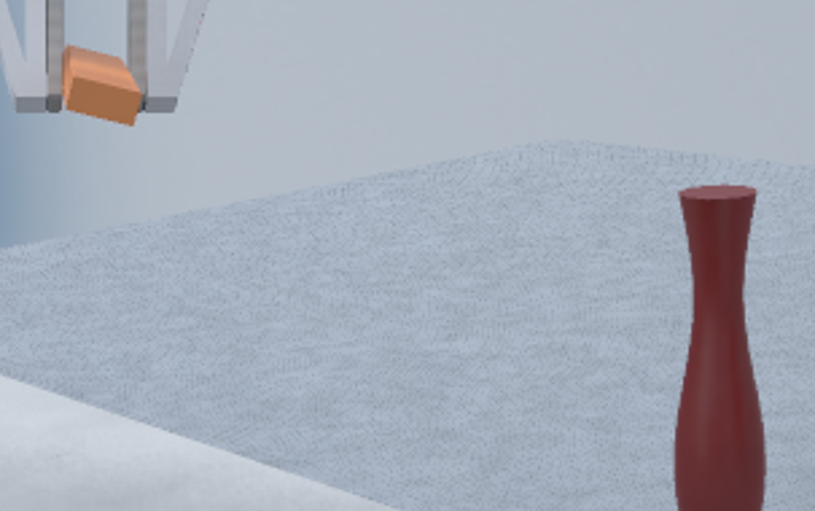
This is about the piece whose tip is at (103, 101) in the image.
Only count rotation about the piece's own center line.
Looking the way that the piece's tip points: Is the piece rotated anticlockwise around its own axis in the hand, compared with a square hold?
Yes
